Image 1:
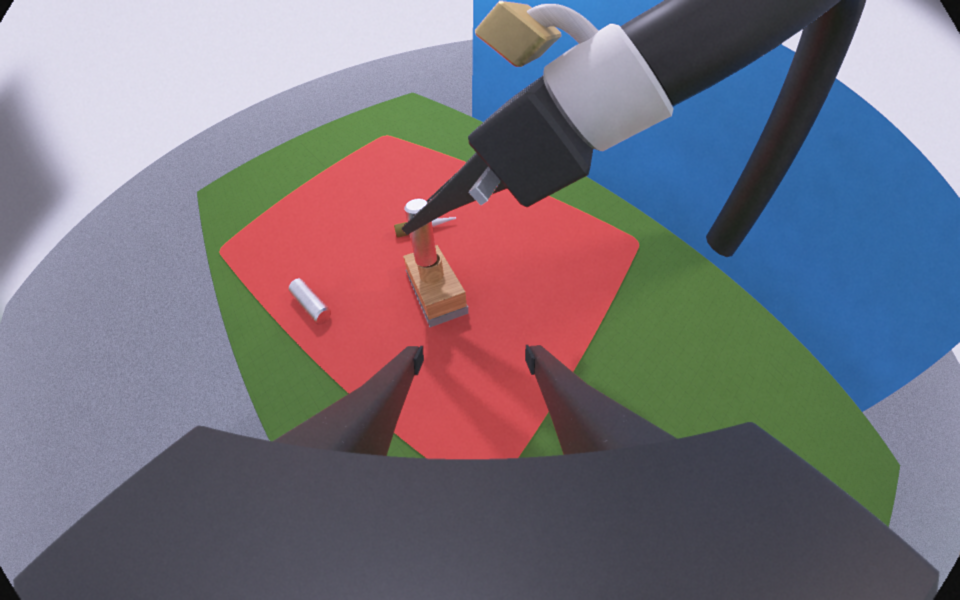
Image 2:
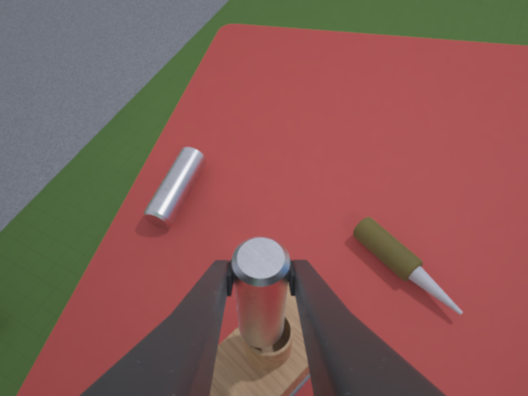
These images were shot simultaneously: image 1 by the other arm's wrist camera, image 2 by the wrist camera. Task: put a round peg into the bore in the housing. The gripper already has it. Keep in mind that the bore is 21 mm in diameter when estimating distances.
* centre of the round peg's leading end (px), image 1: (426, 260)
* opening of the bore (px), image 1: (429, 259)
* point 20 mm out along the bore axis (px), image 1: (426, 243)
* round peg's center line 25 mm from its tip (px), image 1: (422, 239)
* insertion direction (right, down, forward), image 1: [0.04, 0.69, 0.73]
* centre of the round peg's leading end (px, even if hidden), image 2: (261, 327)
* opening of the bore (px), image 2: (268, 330)
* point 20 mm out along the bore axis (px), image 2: (269, 311)
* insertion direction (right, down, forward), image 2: [0.00, 0.64, 0.76]
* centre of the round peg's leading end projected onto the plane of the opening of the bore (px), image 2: (261, 328)
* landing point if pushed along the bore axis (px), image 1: (426, 261)
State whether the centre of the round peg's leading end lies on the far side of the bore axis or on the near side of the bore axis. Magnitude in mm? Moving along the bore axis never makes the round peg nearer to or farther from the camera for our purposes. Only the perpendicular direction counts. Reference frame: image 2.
0.8 mm to the far side
